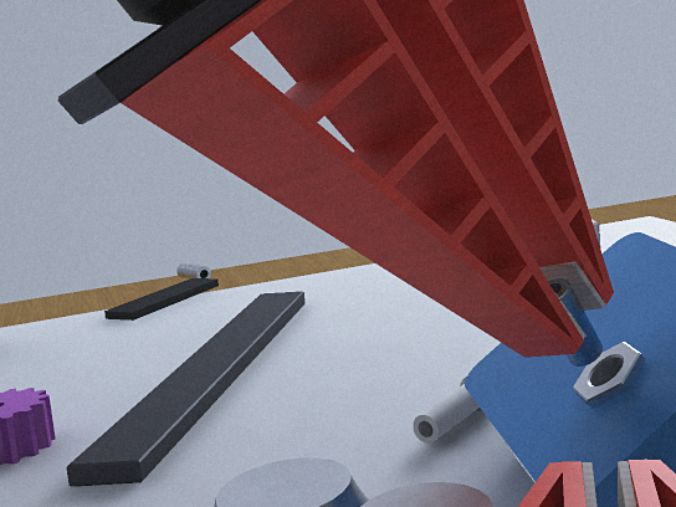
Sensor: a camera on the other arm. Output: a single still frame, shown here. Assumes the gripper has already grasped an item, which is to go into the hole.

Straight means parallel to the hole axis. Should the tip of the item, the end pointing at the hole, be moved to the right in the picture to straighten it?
Yes
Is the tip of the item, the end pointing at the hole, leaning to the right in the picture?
No
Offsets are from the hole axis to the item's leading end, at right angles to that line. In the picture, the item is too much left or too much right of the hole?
Too much left
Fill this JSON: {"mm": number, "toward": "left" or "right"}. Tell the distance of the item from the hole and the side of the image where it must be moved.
{"mm": 1.1, "toward": "right"}
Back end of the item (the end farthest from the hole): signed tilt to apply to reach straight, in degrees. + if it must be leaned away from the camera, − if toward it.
10°
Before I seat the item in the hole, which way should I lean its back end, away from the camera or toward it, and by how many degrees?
Away from the camera, by 10 degrees.
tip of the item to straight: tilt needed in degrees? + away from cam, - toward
-10°
